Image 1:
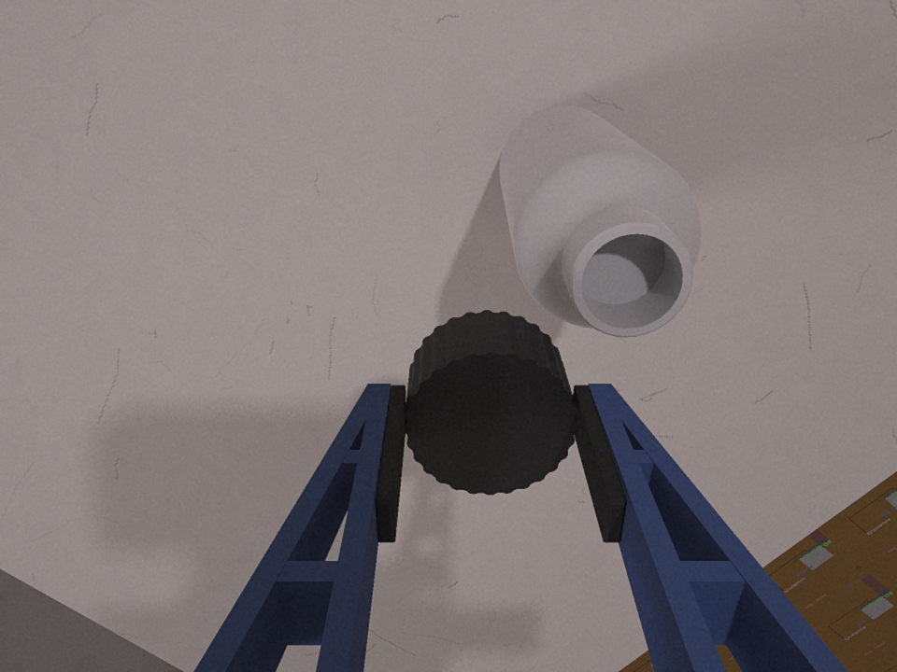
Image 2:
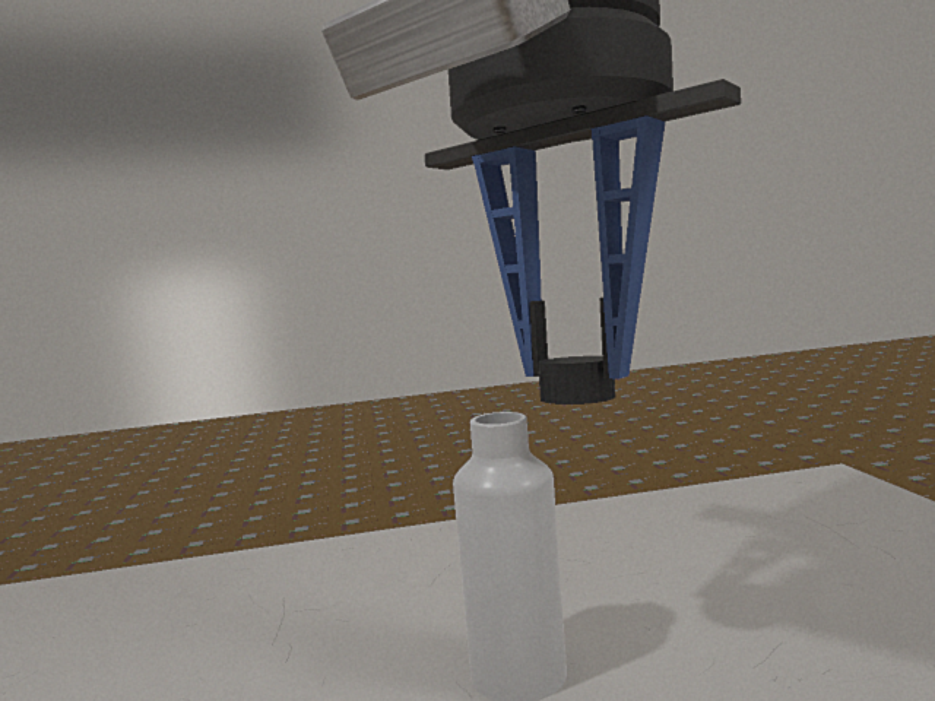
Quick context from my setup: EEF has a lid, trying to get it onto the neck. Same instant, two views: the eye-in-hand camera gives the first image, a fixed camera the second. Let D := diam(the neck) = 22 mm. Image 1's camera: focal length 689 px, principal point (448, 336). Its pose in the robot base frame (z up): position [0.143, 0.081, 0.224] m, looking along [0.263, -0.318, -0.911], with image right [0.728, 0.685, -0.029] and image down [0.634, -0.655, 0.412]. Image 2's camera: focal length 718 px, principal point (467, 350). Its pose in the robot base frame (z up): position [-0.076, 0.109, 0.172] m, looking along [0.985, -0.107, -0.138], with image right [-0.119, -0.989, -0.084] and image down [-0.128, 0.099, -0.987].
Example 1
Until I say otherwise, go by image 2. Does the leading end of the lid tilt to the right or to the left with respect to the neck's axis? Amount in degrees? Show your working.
Leading end at (577, 398)
10 mm back along its center line: (576, 372)
If it were straight, that would be at (575, 372)
The difference has a component of 0.3 px to the right
At about 2.66 px/mm, that's 0.3 / 2.66 = 0.1 mm
Its rear end leans asin(0.1 / 10) = 1° that way, so its leading end points to the left
Answer: 1° left
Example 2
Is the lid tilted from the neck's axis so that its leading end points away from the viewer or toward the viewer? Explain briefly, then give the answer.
If it were straight, the lid would be seen about 78° from end-on
It's seen about 81° from end-on
Its rear end leans 81 - 78 = 3° away from the viewer, so its leading end points toward the viewer
Answer: Toward
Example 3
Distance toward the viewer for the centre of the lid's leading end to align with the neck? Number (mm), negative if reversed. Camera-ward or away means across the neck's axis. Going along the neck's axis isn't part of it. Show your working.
Image 2: leading end at (577, 398), neck at (498, 418)
Image 1: leading end at (486, 380), neck at (631, 282)
Let g be the gap along the axis, d the offset away from image 2's camera, and s the offset to the right in image 2
s ≈ 30.9 mm
In image 2 it looks 5.2 mm out along the axis: 0.97 g + 0.23 d - 0.01 s = 5.2
In image 1 it looks 1.6 mm out along the axis: 0.4 g + 0.92 d = 1.6
Solving: g = 5.9 mm, d = -0.8 mm
Answer: -0.8
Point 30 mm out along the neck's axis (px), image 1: (677, 355)
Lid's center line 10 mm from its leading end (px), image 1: (489, 410)
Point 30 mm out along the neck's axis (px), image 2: (492, 341)
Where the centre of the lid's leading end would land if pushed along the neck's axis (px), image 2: (578, 414)
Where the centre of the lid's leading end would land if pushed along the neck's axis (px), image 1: (485, 365)
